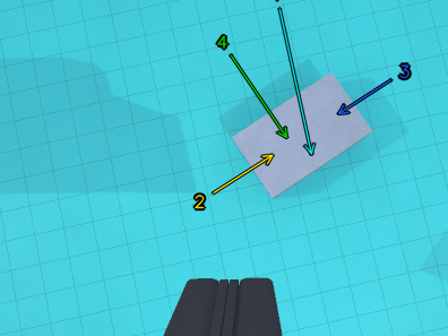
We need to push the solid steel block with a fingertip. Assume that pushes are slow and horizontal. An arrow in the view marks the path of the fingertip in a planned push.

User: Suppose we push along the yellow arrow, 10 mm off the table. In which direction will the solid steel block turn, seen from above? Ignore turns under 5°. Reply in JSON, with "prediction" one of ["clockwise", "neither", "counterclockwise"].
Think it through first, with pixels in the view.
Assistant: The push goes from (213, 193) to (272, 155).
In the view, it goes mostly right.
The center of mass is at (300, 138).
The push's line passes through the center of mass.
Pushing right, through the center of mass, slides it with almost no turn.
Answer: {"prediction": "neither"}
